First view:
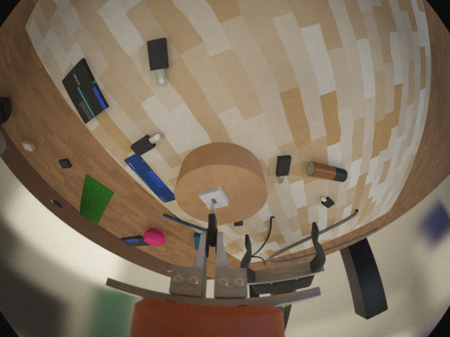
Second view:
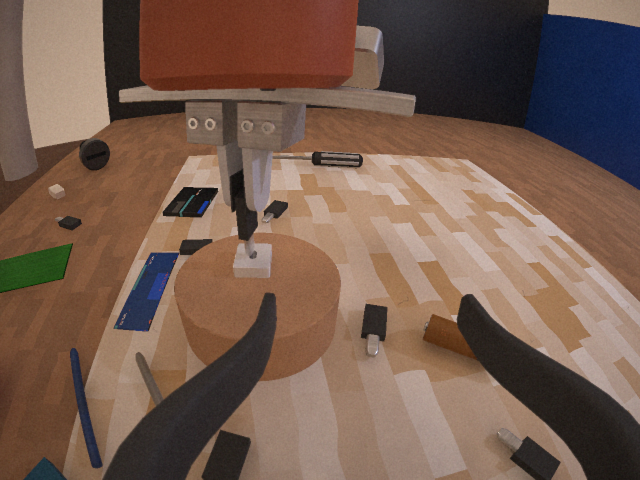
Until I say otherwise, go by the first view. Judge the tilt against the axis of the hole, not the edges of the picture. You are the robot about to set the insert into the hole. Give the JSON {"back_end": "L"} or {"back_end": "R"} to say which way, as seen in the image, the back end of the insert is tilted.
{"back_end": "R"}
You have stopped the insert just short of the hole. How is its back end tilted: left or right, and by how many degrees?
Right, 1.7°
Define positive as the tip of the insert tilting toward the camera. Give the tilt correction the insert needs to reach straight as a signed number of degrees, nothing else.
-4.4
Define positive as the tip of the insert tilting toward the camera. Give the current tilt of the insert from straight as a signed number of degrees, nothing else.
4.4
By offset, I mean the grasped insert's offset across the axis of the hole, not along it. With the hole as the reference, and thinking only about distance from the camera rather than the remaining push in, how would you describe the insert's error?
Further from the camera than the target
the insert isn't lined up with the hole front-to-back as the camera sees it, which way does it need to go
forward, toward the camera
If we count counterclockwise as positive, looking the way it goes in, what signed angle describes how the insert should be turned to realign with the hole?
16.7°
